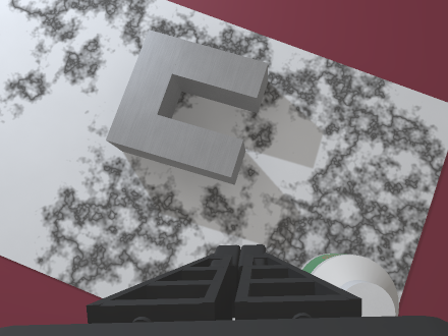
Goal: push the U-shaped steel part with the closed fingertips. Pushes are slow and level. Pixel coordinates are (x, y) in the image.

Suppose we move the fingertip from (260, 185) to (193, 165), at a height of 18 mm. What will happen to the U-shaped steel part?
It slides, and turns clockwise by about 25° (seen from above).
